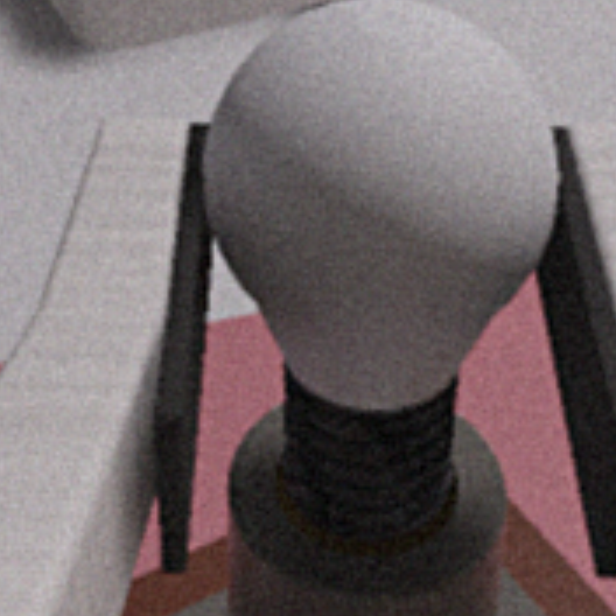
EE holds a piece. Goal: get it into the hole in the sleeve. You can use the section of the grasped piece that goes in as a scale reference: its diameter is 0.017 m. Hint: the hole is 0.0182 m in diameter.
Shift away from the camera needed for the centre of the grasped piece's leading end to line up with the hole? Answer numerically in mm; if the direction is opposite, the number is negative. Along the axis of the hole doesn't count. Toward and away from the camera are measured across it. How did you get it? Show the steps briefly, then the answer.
Bottom at [366, 476], hole at [366, 481]
Gap along the axis ≈ 0.2 mm
Pushed straight in, it lands at [366, 478]
Its miss has a component of 3.1 px away from the camera
Scale that way ≈ 7.9 px/mm
Offset = 3.1 / 7.9 = 0.4 mm
Answer: -0.4

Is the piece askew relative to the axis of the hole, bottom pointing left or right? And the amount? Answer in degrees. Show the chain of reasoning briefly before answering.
Bottom at [366, 476]
50 mm back along its center line: [384, 41]
If it were straight, that would be at [382, 41]
The difference has a component of 1.4 px right
At about 11.8 px/mm, that's 1.4 / 11.8 = 0.1 mm
Its upper end leans asin(0.1 / 50) = 0° that way
Answer: 0 degrees
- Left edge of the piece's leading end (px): [289, 471]
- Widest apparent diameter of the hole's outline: 185 px
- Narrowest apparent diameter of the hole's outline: 143 px
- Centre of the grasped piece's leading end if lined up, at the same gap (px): [366, 479]
